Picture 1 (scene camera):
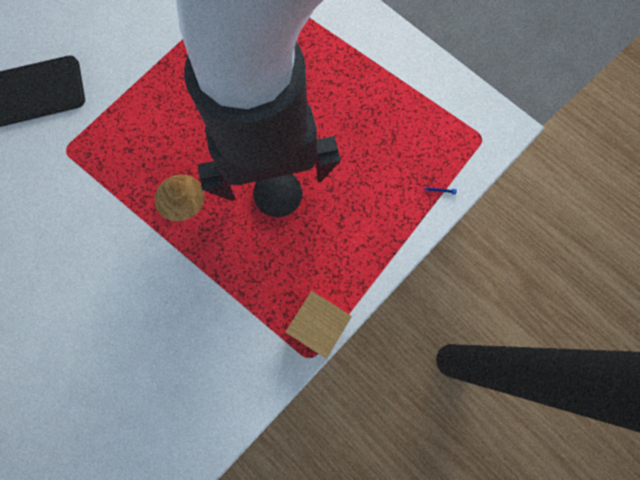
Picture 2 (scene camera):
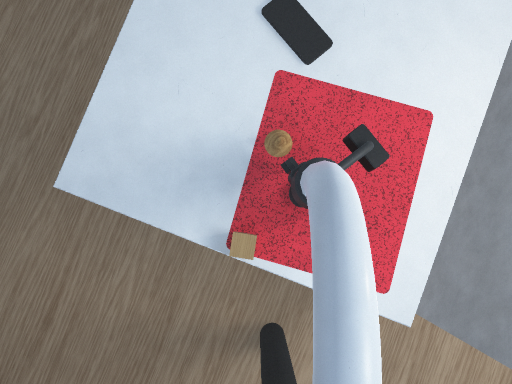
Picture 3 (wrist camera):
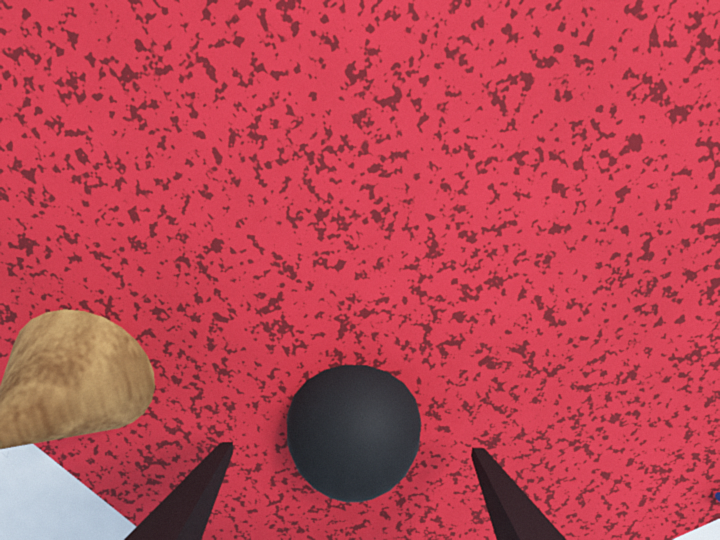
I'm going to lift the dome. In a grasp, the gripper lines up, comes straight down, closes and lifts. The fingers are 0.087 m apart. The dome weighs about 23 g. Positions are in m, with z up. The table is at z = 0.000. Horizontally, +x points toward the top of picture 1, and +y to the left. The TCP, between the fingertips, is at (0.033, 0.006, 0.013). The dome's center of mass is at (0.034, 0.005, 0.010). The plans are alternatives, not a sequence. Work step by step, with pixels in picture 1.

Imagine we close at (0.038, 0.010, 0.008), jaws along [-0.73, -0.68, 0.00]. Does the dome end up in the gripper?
Open fingertips: (246, 159) and (300, 215)
Their height above the table: 0.008 m
Way in: clear.
The fingers overlap it by 0.018 m from their tips.
Width at the pads: 0.050 m
Once gripped, the pads press on it about 20° from head-on.
Weight: about 23 g
Center of mass: (277, 190), 0.001 m horizontally from the middle of where it's gripped
The pads can hold that.
Answer: Yes

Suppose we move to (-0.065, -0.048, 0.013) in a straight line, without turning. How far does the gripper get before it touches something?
Path of the gripper's tip: (276, 189) to (328, 283)
Height above the table: 0.013 m to 0.013 m
Nothing is in the way.
Answer: All the way
